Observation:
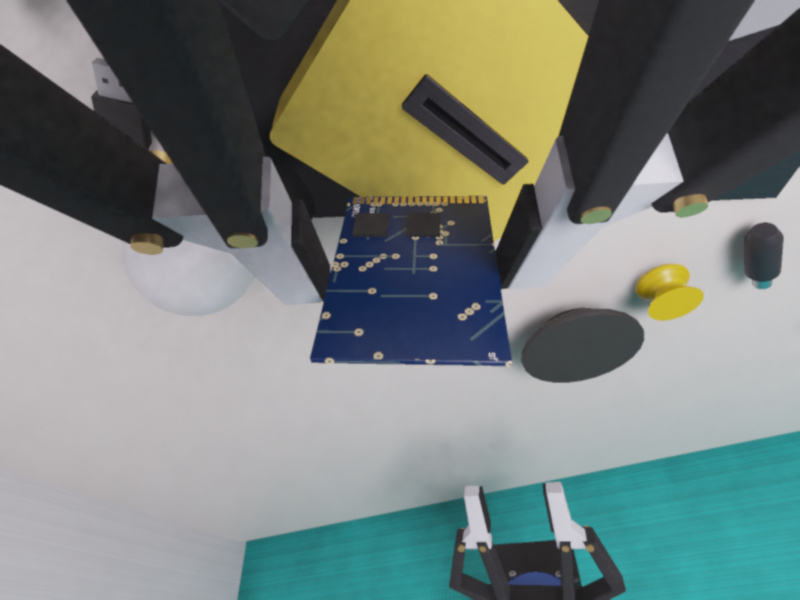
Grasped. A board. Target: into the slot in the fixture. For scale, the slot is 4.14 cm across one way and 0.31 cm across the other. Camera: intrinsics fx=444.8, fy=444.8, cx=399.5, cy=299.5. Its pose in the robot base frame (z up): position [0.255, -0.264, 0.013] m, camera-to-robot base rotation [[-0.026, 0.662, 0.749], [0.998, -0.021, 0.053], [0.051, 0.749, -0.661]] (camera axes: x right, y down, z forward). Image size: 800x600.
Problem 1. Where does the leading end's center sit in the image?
(417, 198)
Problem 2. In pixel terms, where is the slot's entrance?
(469, 136)
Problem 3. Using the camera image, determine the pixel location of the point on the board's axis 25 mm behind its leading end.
(414, 252)
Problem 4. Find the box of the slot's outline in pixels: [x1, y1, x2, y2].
[422, 97, 511, 170]
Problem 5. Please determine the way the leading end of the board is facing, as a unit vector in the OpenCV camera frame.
[0.06, -0.71, 0.70]
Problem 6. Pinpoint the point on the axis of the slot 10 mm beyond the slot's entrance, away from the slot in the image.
(473, 151)
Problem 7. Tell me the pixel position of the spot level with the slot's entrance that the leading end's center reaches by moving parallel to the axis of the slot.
(408, 132)
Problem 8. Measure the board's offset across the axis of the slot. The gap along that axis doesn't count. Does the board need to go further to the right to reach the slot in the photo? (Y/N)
Y
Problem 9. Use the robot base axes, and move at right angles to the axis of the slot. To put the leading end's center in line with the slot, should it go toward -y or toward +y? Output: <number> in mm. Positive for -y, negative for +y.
-21.5
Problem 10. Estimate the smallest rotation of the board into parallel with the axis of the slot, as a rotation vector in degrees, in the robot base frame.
[-6, 3, 0]
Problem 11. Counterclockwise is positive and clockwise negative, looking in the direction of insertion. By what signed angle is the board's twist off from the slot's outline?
+41°
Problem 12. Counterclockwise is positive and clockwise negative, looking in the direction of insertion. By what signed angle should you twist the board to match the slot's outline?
-41°
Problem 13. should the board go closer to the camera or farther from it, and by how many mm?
farther from the camera, 7.9 mm
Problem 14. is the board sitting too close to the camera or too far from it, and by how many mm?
too close to the camera, 7.9 mm
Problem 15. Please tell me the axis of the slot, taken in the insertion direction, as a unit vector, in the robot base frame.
[0.00, 0.00, -1.00]
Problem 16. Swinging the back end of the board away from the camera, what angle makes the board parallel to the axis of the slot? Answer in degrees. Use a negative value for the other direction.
5
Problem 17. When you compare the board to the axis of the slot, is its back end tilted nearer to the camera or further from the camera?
nearer
